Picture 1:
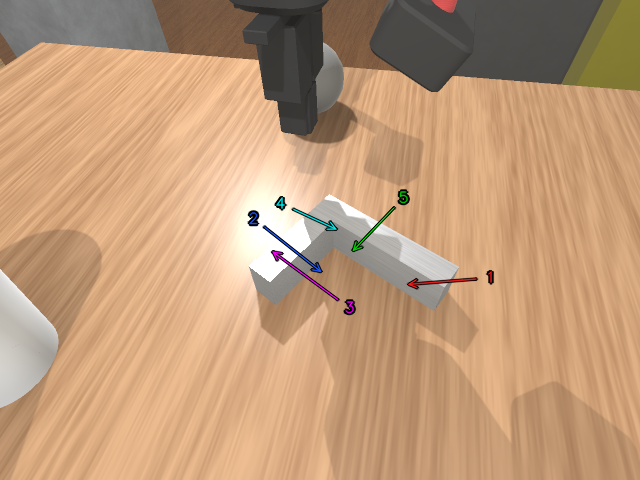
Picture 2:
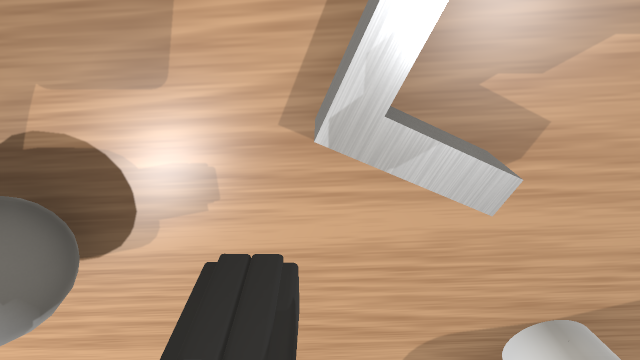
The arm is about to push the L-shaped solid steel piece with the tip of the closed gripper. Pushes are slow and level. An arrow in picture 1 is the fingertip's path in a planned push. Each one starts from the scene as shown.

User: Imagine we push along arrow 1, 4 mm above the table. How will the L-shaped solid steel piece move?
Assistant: It slides, and turns clockwise by about 10° (seen from above).

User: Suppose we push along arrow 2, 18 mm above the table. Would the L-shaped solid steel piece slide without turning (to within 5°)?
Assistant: No
